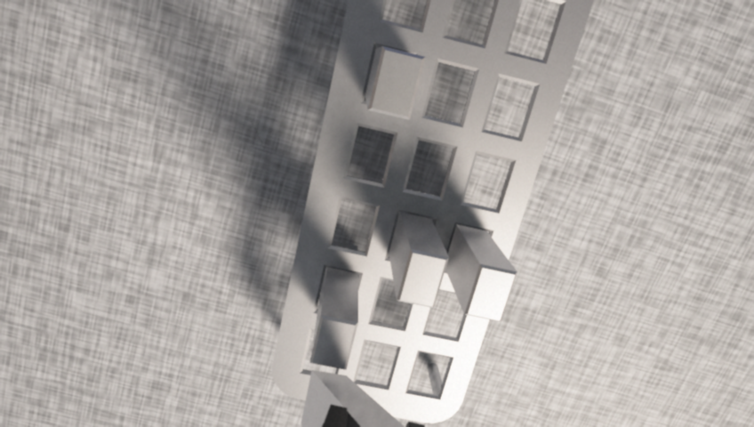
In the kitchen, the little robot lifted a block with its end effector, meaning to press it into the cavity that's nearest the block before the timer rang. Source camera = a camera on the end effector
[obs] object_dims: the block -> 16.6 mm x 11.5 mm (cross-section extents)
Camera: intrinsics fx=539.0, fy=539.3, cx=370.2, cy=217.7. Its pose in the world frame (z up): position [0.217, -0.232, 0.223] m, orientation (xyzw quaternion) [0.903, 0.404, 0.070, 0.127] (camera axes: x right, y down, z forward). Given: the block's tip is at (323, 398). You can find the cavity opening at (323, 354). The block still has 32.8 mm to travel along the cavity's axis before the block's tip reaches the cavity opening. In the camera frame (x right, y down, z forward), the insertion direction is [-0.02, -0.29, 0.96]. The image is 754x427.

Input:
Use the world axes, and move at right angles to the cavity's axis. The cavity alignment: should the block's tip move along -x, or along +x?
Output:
+x
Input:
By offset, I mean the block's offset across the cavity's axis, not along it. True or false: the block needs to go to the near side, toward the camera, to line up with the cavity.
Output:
False
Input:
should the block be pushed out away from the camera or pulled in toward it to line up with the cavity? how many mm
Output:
pushed out away from the camera, 4.0 mm
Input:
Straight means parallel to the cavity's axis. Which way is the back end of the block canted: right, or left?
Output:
It's canted right.
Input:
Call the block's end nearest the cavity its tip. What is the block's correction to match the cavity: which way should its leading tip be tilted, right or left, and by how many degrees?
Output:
Right, 11.5 degrees
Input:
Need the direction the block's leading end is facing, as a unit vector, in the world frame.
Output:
[0.10, -0.42, -0.90]
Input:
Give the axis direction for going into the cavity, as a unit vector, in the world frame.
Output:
[0.00, 0.00, -1.00]
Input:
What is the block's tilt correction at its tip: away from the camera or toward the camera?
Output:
The tip needs 23.0° toward the camera.
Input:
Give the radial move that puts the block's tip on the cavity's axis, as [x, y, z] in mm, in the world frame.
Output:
[1.4, -4.1, 0.0]
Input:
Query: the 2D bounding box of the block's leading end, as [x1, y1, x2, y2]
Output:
[303, 372, 342, 424]
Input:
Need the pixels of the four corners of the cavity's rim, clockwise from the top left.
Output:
(311, 331), (344, 337), (334, 377), (302, 371)
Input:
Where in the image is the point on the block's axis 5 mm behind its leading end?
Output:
(326, 402)
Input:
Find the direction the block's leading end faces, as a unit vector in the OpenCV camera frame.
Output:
[-0.27, 0.09, 0.96]
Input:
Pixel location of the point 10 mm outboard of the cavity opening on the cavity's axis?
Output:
(321, 369)
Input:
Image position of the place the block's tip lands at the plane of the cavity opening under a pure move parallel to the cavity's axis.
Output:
(328, 345)
